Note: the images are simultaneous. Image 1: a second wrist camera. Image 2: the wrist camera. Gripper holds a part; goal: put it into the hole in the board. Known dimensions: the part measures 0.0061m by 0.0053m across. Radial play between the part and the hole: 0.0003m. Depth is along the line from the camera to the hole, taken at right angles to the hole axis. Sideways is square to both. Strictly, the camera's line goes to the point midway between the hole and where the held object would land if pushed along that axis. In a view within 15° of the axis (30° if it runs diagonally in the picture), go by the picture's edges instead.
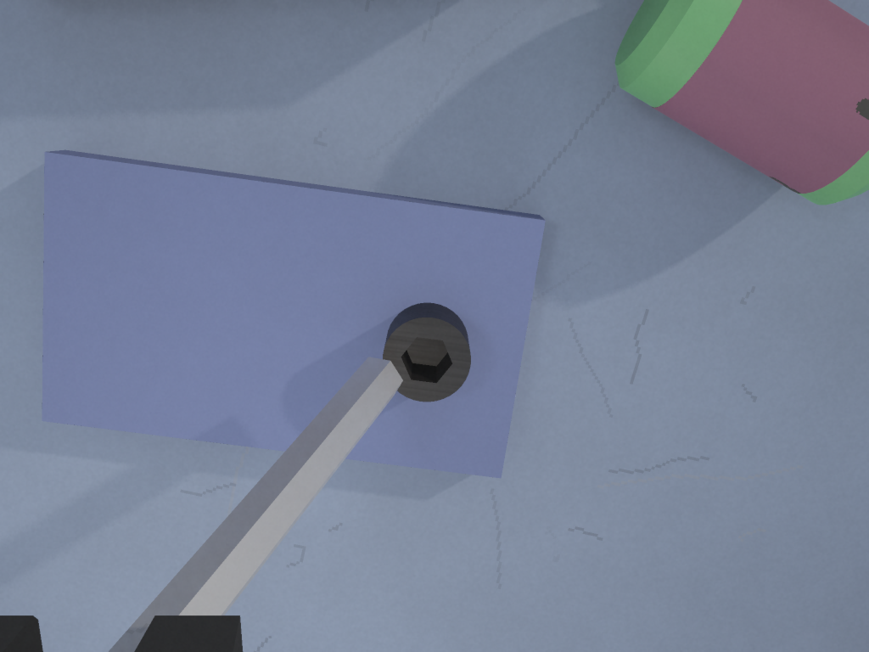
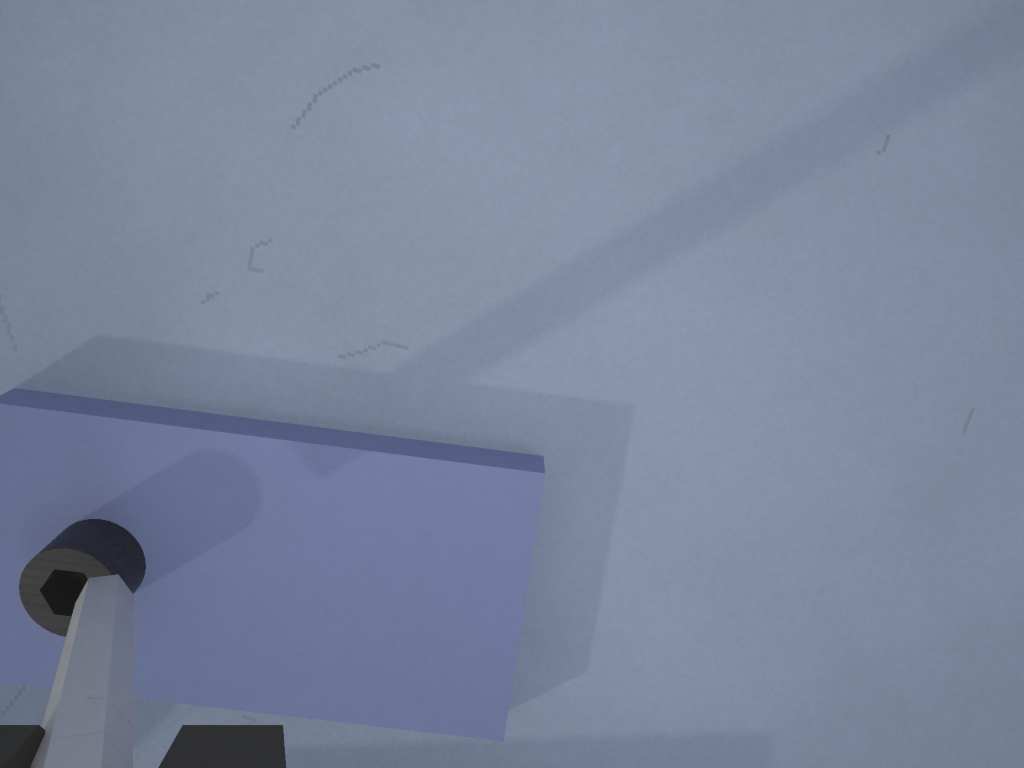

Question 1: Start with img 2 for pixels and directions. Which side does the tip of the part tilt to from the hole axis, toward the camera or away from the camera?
away

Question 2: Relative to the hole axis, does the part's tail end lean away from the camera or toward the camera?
toward

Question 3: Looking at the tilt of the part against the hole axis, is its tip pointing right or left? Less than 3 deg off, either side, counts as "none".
left

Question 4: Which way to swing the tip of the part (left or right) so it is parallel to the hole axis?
right

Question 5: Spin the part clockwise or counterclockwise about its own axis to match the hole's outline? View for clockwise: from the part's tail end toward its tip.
clockwise

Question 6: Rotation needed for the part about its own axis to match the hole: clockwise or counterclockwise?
clockwise

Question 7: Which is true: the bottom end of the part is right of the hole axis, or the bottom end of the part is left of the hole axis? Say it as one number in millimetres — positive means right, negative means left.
3.4

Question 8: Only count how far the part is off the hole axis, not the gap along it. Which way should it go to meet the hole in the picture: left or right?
Left

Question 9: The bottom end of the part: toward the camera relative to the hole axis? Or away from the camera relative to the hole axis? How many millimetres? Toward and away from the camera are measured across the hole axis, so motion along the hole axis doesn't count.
toward, 4.6 mm

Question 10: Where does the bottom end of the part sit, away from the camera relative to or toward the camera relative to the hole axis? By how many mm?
toward, 4.6 mm
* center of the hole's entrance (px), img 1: (426, 360)
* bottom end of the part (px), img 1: (382, 374)
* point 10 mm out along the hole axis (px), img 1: (426, 385)
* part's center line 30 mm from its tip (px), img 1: (249, 536)
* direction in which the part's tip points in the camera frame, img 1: [0.38, -0.47, 0.80]
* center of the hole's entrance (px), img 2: (69, 593)
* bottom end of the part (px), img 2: (105, 598)
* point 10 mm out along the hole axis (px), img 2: (25, 639)
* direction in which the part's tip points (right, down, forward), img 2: [-0.38, 0.00, 0.93]
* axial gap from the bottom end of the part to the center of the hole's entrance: 3.0 mm
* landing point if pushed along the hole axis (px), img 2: (116, 585)
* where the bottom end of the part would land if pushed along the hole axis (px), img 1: (383, 367)
